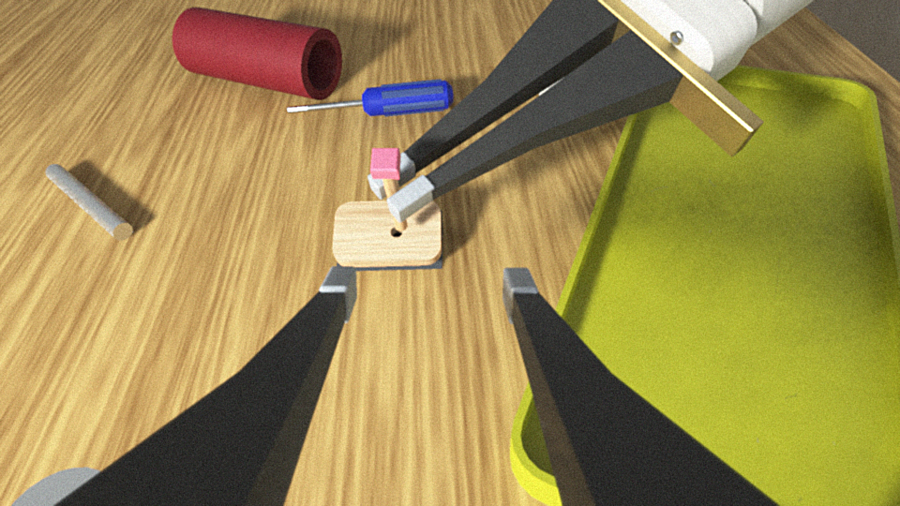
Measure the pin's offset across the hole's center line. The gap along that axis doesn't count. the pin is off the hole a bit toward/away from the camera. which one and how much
toward, 2.1 mm
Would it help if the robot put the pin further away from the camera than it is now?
Yes
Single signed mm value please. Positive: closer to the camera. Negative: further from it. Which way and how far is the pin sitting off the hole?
2.1
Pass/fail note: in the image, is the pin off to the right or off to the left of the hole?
Off to the right
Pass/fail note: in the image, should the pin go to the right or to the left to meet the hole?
To the left
